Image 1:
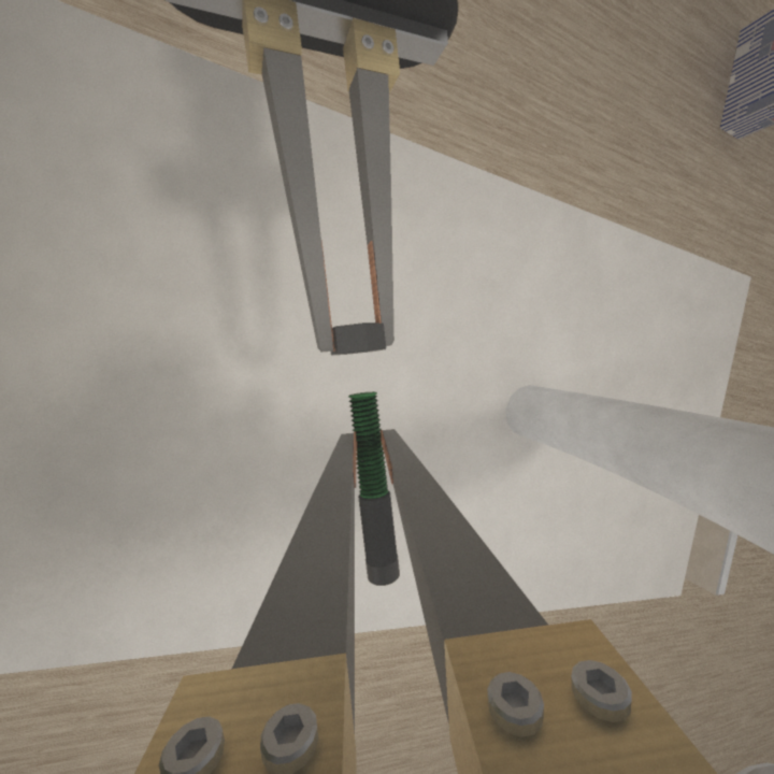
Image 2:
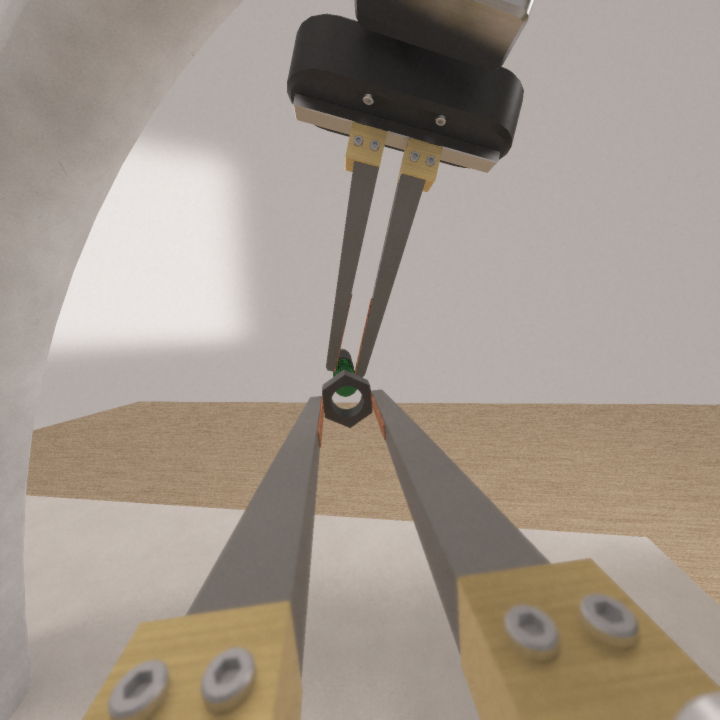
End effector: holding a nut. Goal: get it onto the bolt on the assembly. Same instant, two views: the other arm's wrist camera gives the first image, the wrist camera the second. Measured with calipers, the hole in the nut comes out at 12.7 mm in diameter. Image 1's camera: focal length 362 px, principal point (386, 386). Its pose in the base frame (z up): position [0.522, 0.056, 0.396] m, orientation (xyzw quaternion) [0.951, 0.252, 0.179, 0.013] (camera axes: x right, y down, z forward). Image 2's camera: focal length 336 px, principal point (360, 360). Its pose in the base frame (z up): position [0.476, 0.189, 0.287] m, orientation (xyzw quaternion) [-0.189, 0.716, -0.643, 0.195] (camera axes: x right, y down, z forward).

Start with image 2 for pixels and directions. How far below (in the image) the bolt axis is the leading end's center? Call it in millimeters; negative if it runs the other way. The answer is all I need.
0.0
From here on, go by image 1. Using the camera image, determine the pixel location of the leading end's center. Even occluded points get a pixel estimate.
(358, 352)
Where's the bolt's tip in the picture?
(362, 393)
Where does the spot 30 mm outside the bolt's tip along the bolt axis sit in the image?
(353, 316)
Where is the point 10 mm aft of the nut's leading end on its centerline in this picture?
(355, 326)
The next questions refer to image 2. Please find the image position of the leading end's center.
(346, 394)
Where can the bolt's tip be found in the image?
(345, 385)
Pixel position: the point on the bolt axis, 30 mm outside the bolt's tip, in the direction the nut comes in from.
(348, 404)
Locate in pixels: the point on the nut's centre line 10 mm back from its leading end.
(347, 401)
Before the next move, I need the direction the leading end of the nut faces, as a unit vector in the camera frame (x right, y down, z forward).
[-0.08, -0.17, 0.98]
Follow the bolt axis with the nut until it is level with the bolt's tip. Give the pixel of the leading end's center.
(345, 385)
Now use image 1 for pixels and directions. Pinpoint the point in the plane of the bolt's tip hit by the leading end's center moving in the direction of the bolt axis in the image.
(363, 393)
